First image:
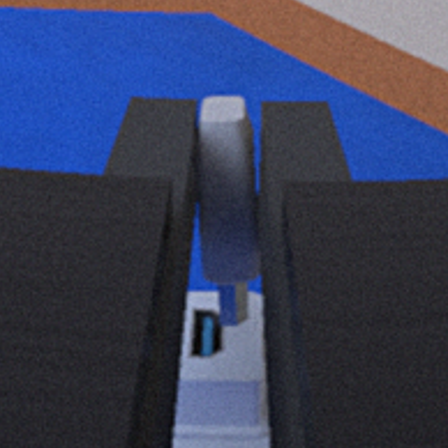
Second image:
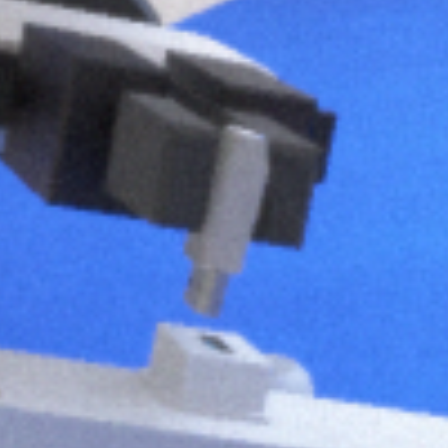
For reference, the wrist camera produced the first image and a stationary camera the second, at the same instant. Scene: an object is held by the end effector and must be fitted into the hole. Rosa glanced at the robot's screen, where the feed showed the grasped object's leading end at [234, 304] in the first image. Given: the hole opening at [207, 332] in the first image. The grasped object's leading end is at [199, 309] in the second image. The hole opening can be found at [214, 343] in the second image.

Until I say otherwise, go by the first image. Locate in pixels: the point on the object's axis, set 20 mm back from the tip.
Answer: [228, 200]
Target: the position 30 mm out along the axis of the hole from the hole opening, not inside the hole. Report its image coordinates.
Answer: [207, 177]
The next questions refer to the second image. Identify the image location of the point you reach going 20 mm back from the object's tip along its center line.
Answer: [225, 210]
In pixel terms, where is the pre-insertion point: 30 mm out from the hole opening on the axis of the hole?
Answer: [245, 194]
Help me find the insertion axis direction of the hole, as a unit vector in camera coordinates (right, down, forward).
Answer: [-0.23, 0.94, 0.26]
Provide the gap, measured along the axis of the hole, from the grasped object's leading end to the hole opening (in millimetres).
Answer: 6.2
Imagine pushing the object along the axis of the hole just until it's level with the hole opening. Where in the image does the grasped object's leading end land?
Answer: [192, 339]
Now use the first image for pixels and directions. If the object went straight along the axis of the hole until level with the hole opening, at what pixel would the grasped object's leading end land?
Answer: [234, 333]
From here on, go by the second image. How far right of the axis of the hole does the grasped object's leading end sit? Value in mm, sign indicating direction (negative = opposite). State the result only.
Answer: -4.4
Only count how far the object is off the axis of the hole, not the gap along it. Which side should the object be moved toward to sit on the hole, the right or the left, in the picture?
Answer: right
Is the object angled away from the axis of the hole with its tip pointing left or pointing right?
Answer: Left
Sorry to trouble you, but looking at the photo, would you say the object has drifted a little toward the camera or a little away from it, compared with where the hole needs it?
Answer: toward
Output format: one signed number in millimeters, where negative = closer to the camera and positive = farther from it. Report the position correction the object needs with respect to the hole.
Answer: 1.1
